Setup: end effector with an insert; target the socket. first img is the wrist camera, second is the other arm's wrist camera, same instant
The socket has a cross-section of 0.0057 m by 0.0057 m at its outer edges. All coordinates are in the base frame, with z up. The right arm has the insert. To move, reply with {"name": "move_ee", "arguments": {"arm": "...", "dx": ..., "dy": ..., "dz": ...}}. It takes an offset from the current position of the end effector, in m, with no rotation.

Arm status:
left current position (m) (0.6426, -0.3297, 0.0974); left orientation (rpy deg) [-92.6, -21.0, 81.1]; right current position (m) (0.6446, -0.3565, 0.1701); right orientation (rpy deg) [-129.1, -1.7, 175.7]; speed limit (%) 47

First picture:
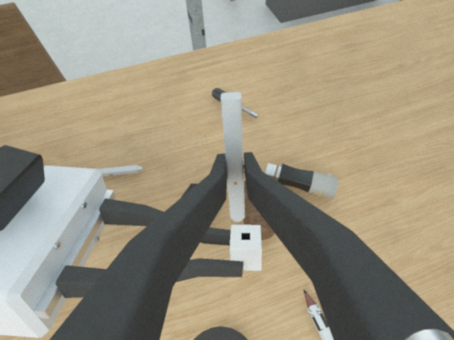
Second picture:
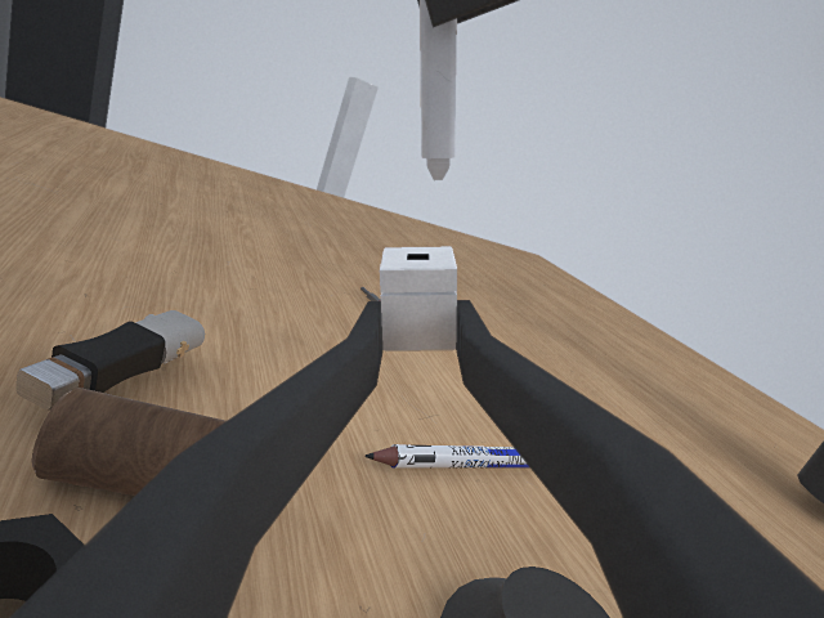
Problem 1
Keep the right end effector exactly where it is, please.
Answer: {"name": "move_ee", "arguments": {"arm": "right", "dx": 0.0000, "dy": 0.0000, "dz": 0.0000}}
